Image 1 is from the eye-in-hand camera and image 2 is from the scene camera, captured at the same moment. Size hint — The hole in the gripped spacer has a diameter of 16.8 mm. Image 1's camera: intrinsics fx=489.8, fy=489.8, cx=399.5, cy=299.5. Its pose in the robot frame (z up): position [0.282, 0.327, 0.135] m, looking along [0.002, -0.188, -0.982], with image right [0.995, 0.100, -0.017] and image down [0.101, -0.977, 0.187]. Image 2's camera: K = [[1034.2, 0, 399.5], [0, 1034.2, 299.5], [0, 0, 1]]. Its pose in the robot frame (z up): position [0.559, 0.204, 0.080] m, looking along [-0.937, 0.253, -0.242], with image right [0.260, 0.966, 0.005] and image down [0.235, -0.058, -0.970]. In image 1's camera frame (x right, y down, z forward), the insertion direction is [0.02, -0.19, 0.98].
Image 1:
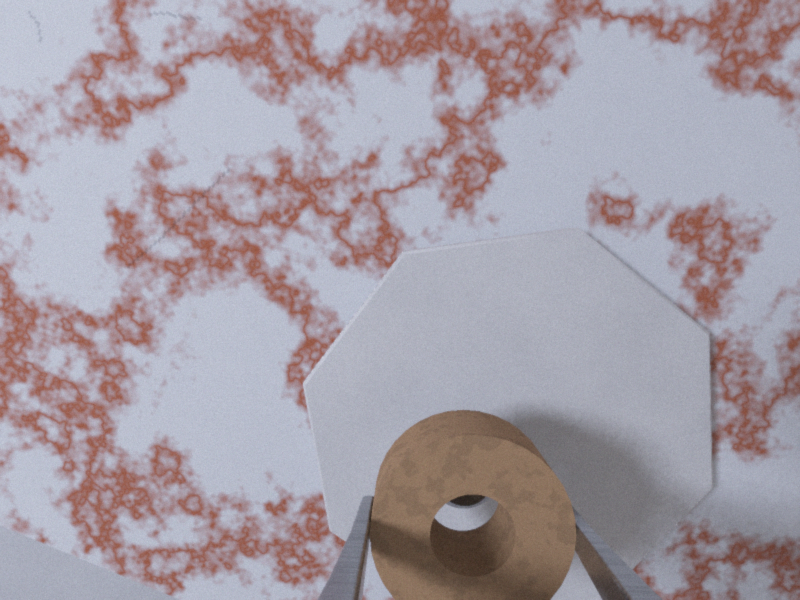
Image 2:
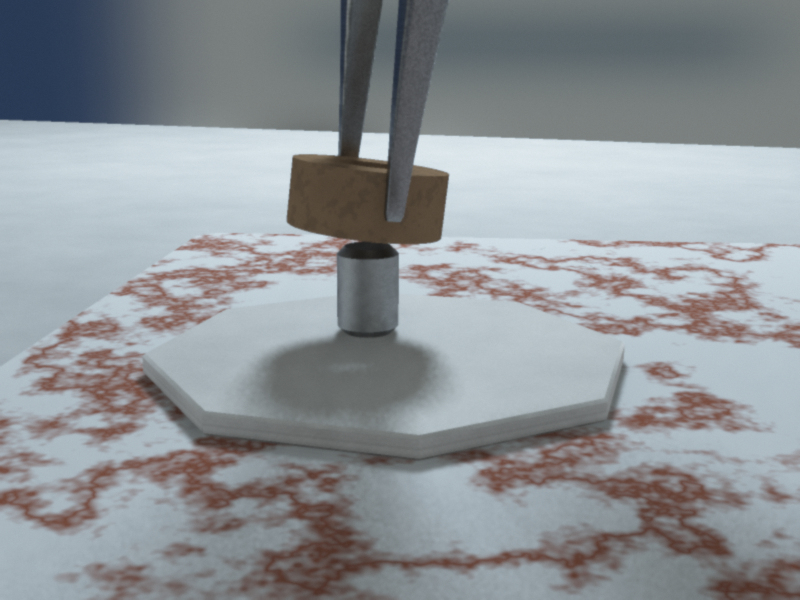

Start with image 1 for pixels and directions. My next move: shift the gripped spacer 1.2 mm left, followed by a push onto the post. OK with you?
No. That move goes the wrong way. Tilt the gripped spacer's rear end 7 degrees away from the camera, pivoting on its leading end. Shift the gripped spacer 1.2 mm right. Then slide it straight on.
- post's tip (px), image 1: (465, 483)
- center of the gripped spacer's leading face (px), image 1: (462, 495)
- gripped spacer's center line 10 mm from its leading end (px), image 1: (468, 517)
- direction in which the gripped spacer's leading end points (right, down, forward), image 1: [0.01, -0.07, 1.00]
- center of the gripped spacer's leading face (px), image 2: (364, 229)
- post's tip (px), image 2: (367, 245)
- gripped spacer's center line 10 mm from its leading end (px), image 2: (368, 191)
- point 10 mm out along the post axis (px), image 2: (367, 207)
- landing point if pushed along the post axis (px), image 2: (364, 245)
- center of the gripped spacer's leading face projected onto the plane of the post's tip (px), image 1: (460, 485)

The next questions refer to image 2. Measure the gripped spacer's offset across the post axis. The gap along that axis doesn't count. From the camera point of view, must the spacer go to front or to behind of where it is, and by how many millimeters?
To front, 0.8 mm

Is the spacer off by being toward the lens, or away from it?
Away from the lens, 0.8 mm.

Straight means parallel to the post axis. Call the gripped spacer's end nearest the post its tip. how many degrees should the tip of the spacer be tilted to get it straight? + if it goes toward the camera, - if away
-2°

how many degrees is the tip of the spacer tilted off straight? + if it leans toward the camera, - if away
+2°
